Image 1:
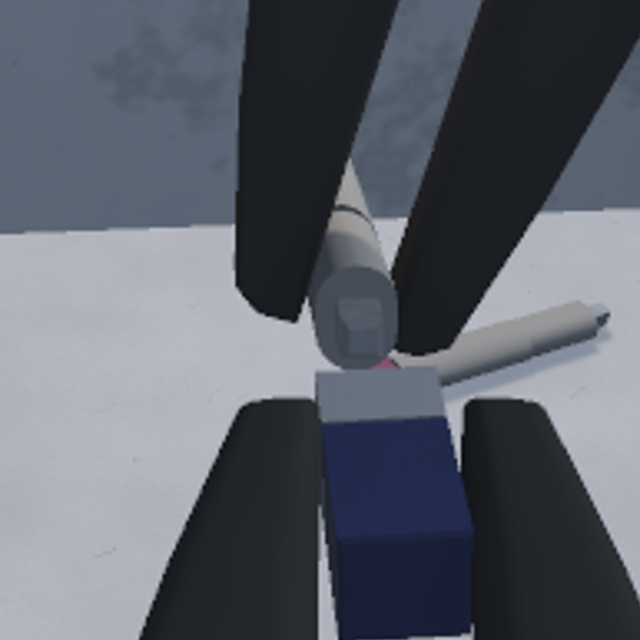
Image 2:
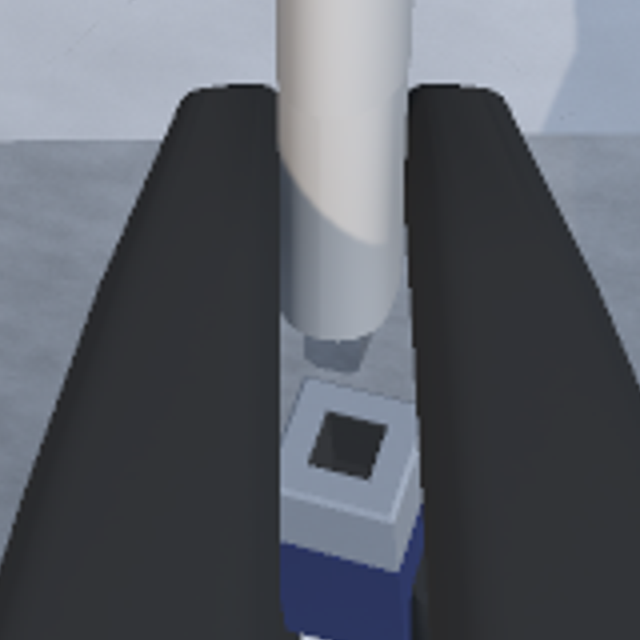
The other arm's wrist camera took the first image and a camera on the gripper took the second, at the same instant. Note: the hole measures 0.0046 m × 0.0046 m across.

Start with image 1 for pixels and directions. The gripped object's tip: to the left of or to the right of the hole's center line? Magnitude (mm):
right, 0.1 mm
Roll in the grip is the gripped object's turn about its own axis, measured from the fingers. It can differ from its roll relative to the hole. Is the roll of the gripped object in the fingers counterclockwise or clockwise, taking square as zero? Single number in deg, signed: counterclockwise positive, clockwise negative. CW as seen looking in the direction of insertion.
-17
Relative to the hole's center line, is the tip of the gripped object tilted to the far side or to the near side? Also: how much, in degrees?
near side, 13 degrees
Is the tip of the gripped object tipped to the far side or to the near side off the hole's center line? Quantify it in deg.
near side, 13 degrees
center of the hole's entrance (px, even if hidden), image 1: (374, 416)
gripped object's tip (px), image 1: (363, 342)
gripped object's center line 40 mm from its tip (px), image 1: (331, 227)
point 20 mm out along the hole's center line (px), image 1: (353, 299)
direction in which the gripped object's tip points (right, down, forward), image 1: [0.08, 0.30, -0.95]
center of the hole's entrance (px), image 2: (347, 445)
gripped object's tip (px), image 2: (339, 359)
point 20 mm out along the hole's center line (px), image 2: (330, 297)
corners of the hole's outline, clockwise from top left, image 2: (328, 412), (385, 427), (367, 478), (309, 463)
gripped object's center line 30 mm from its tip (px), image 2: (344, 27)
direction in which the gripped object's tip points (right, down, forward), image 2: [0.02, 0.80, 0.60]
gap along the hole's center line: 12.2 mm
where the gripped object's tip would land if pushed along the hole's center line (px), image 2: (349, 445)
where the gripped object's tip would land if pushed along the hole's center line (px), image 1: (376, 415)
